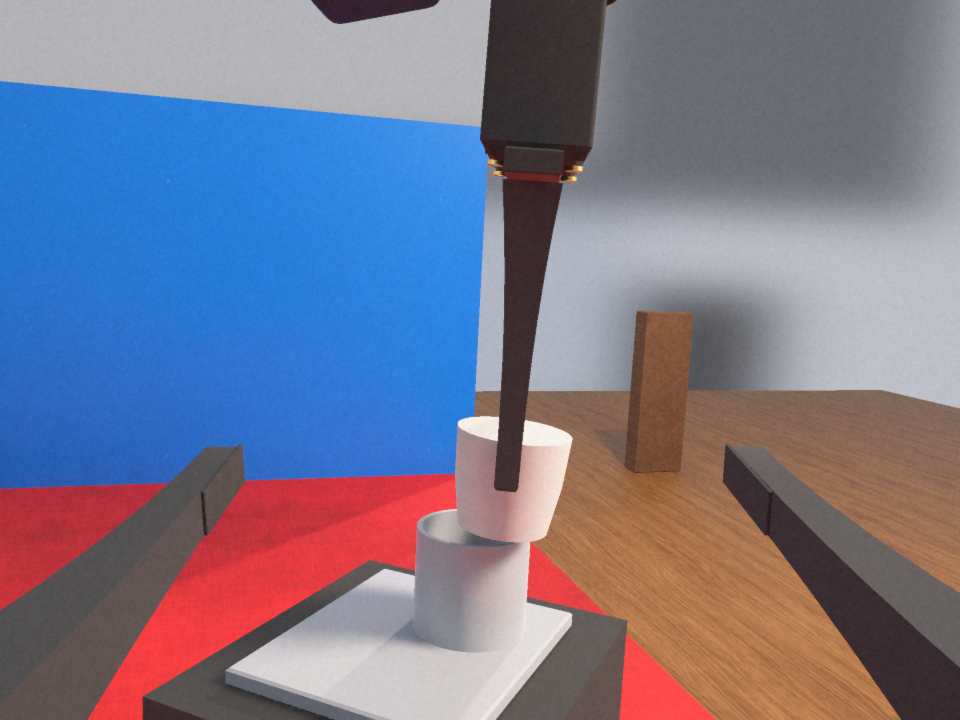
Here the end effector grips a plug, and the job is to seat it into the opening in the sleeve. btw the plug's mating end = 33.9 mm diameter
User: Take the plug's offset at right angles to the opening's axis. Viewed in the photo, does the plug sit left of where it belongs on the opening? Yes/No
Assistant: No

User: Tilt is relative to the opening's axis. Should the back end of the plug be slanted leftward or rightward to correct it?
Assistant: It should be slanted leftward.

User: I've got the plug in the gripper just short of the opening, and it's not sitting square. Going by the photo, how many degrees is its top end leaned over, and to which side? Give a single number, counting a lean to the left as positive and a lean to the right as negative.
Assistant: -4.1°

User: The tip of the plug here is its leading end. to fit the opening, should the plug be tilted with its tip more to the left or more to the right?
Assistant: right

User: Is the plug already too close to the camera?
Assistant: Yes

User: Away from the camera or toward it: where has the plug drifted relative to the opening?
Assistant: Toward it

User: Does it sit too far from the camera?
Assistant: No.
